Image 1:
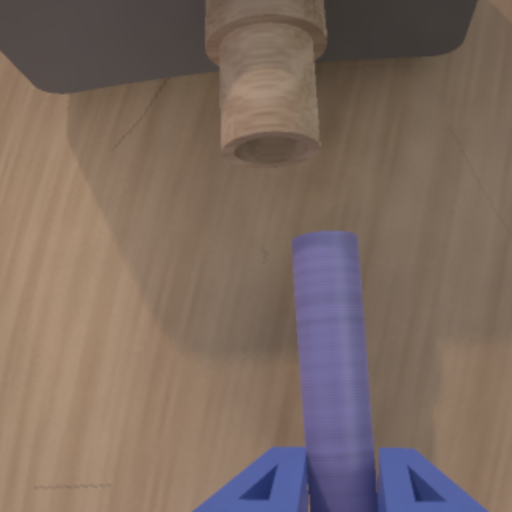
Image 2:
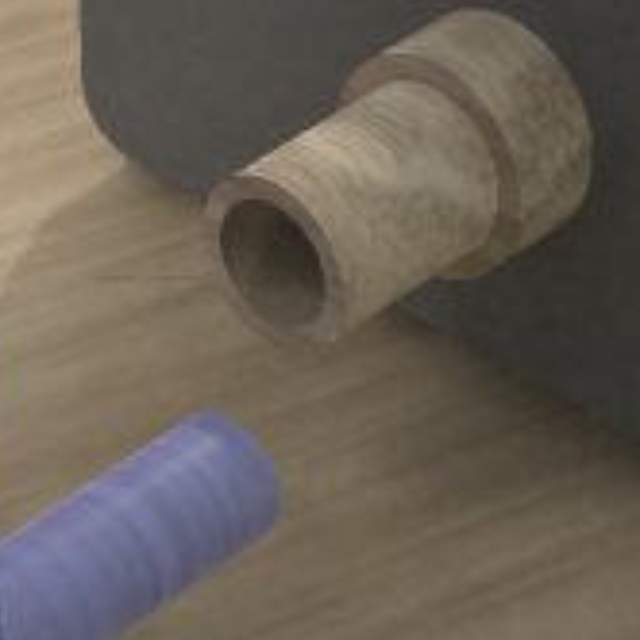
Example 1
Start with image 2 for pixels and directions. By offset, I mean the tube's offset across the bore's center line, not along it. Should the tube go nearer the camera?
Yes
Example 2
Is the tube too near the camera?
No
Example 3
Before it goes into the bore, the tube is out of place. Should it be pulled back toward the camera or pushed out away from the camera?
Pulled back
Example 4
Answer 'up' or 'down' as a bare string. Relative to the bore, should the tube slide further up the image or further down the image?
up
